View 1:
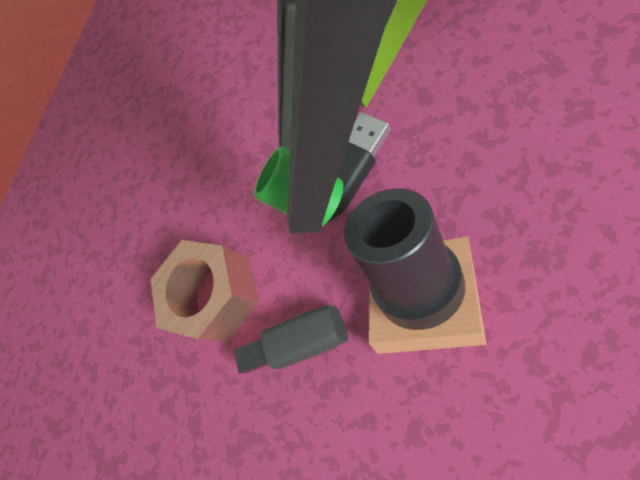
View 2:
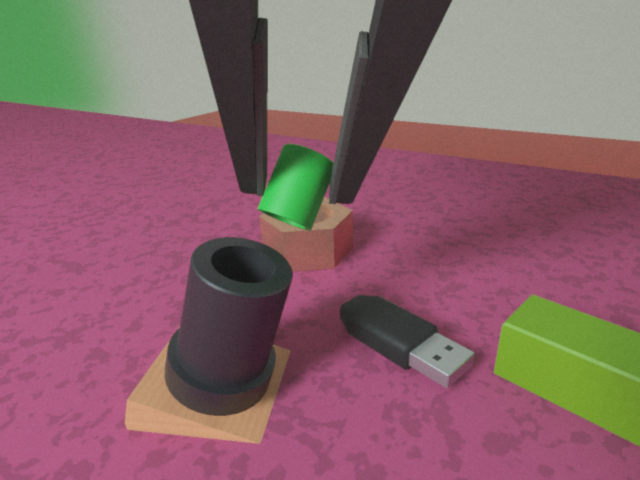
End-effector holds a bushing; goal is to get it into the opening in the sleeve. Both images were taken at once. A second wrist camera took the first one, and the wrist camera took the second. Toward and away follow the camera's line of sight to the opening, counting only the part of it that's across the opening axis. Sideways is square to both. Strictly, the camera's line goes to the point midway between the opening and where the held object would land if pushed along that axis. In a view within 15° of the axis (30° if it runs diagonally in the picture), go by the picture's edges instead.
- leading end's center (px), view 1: [326, 203]
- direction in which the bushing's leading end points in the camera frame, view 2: [-0.36, 0.93, -0.08]
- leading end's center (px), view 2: [284, 220]
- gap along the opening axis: 0.0065 m
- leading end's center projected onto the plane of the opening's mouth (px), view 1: [336, 218]
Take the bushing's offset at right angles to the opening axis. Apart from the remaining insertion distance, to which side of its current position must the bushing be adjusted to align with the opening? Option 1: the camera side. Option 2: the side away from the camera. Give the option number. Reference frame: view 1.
1
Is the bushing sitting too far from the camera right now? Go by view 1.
Yes
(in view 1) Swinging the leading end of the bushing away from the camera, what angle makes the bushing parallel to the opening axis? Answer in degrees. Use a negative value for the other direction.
18
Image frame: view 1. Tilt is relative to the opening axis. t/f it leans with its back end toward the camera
false
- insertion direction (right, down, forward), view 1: [0.40, 0.55, 0.74]
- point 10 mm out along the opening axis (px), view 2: [252, 224]
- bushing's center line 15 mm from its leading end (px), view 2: [307, 163]
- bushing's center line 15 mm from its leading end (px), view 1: [274, 175]
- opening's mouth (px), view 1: [386, 223]
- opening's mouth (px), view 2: [243, 263]
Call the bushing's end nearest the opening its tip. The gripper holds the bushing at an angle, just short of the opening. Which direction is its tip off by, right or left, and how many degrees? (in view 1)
Right, 28 degrees
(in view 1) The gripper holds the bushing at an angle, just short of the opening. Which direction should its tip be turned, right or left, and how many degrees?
Left, 28 degrees
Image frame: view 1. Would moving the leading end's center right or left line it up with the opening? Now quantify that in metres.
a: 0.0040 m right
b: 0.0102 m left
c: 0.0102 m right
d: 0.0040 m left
c
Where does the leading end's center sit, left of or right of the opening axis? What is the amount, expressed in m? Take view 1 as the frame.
left, 0.0102 m
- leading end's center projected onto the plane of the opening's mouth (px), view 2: [278, 242]
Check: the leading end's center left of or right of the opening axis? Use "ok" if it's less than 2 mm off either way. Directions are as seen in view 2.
right
